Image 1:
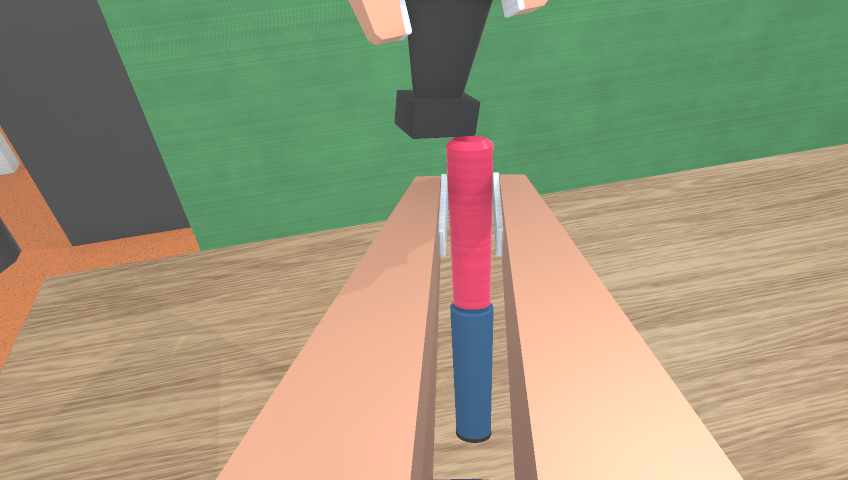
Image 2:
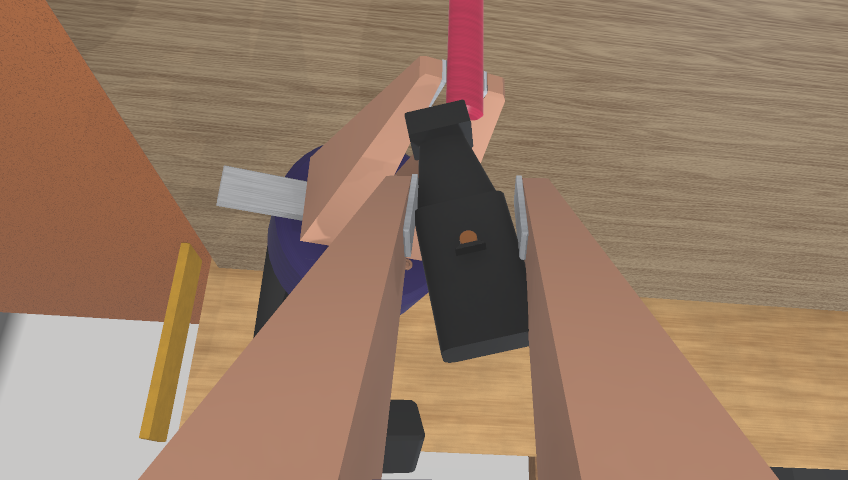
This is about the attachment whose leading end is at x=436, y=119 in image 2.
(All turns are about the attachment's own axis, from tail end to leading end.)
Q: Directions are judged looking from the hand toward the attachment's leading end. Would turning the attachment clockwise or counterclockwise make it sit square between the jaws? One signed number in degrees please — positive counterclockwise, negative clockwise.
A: -5
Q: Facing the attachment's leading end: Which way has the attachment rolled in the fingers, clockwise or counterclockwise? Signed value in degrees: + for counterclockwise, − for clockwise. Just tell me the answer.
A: -5
